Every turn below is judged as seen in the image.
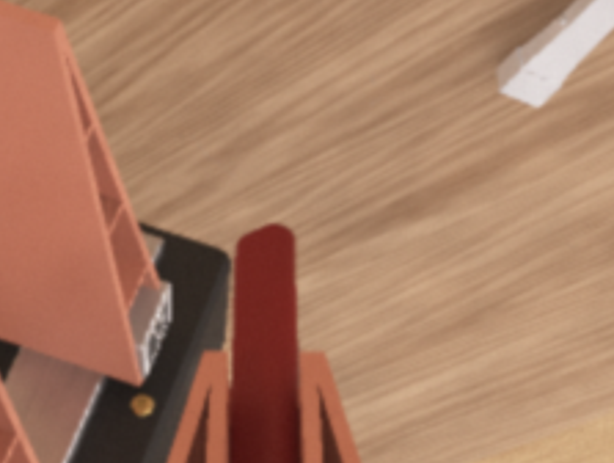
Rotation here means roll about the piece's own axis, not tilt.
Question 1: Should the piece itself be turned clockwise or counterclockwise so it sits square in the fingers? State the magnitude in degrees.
30° clockwise
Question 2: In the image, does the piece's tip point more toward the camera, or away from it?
Away
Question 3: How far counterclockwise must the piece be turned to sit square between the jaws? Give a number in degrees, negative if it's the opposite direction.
-30
